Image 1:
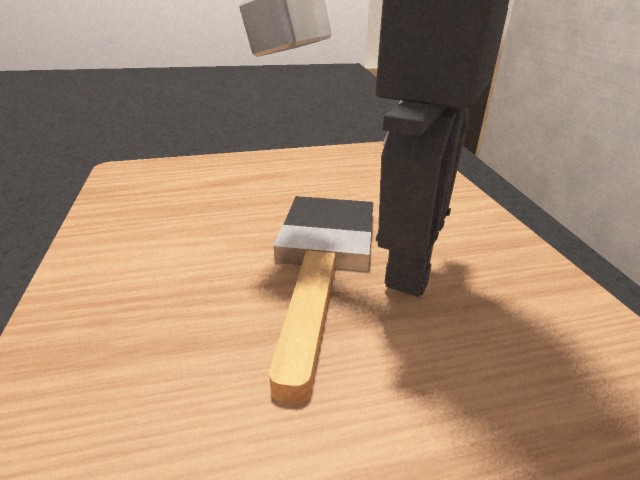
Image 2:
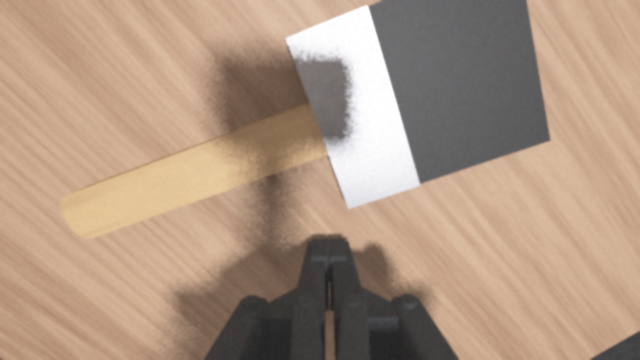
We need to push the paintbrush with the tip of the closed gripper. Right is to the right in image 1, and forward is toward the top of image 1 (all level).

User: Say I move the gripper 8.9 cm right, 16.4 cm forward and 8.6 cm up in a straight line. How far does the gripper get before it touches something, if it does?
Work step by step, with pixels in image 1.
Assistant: Path of the gripper's tip: (406, 283) to (494, 70)
Height above the table: 0.5 cm to 9.1 cm
Nothing is in the way.
Answer: All the way
